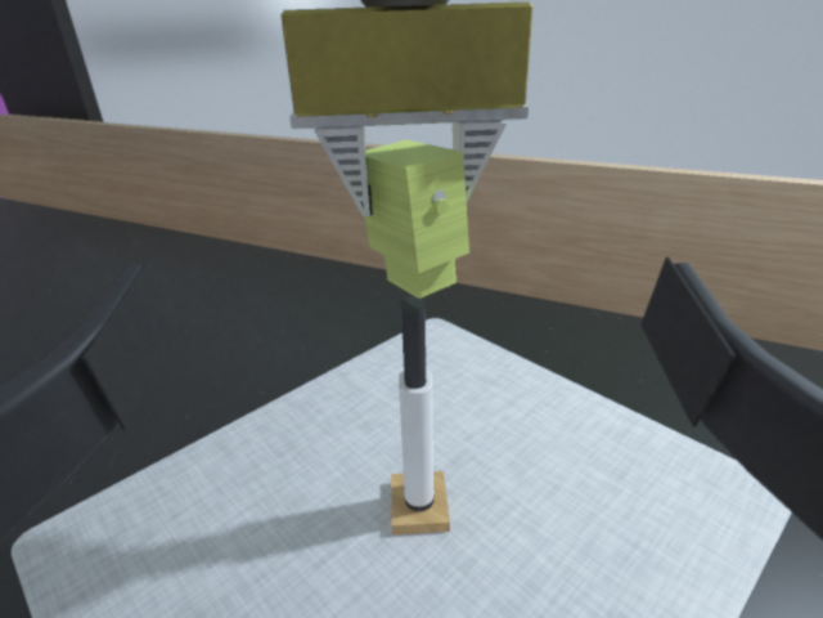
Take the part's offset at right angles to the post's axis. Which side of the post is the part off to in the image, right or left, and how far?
Right, 5.2 mm

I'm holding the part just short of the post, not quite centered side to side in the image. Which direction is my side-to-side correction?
Leftward.

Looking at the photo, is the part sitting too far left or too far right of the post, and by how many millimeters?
Too far right, 5.2 mm

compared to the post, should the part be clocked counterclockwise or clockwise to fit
clockwise

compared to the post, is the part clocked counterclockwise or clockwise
counterclockwise

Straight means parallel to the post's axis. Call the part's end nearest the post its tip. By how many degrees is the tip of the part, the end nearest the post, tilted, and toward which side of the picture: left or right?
5° to the right

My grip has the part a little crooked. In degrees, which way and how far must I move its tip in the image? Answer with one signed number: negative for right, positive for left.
5°

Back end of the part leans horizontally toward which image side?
Left

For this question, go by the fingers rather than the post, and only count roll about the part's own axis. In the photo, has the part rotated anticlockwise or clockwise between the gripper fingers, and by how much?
It has rotated 31° anticlockwise between the fingers.

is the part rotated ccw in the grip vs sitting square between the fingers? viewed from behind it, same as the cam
yes

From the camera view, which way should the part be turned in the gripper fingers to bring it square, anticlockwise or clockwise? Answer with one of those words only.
clockwise
